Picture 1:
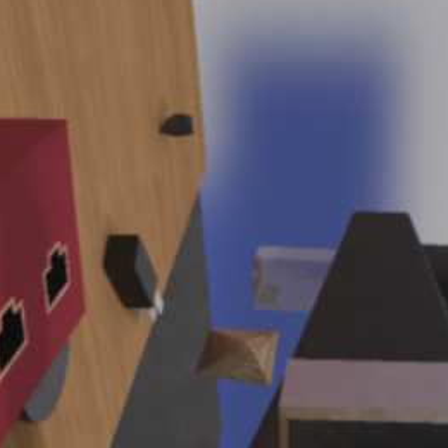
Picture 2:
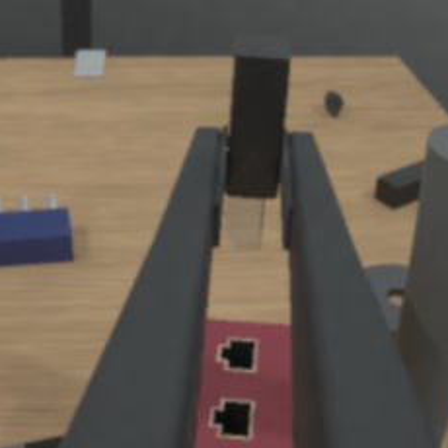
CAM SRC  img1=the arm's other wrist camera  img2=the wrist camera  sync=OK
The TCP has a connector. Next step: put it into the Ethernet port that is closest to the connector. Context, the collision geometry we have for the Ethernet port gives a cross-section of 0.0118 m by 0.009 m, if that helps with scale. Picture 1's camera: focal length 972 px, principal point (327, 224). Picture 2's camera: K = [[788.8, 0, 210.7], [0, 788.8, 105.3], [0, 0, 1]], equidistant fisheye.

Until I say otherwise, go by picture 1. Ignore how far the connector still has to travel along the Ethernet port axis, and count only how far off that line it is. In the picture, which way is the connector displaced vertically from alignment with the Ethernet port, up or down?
Up
